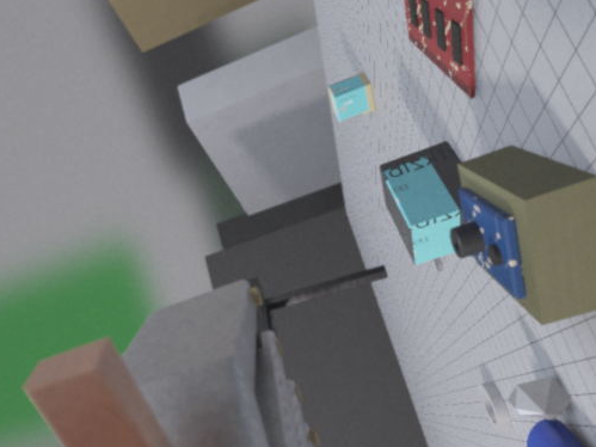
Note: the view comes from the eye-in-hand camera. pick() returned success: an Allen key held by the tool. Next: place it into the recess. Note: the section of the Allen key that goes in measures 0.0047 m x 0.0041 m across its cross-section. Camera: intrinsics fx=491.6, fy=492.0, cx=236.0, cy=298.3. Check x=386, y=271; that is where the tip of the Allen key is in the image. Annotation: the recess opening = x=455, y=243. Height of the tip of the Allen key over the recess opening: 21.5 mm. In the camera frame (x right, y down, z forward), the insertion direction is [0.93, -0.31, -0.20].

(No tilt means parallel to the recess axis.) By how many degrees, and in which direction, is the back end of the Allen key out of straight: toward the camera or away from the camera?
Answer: 3.5°, away from the camera
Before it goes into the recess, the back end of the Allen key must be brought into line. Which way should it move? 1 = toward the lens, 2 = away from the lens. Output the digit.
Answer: 1
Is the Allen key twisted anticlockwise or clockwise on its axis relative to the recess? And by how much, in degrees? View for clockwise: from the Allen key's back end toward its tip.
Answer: Can't tell exactly from this view: probably between 13.0 degrees clockwise and 23.0 degrees anticlockwise. I'd look again from closer, or from another side.
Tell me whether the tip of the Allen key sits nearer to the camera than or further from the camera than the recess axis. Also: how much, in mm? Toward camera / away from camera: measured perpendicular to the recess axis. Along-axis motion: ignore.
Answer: 2.0 mm nearer
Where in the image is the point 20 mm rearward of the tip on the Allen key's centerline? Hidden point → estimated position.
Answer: x=322, y=289
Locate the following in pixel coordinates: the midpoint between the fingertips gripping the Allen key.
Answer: x=236, y=308
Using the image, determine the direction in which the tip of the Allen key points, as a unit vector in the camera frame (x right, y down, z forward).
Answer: [0.93, -0.27, -0.26]
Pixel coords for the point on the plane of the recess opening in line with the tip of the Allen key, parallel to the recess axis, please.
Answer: x=458, y=248
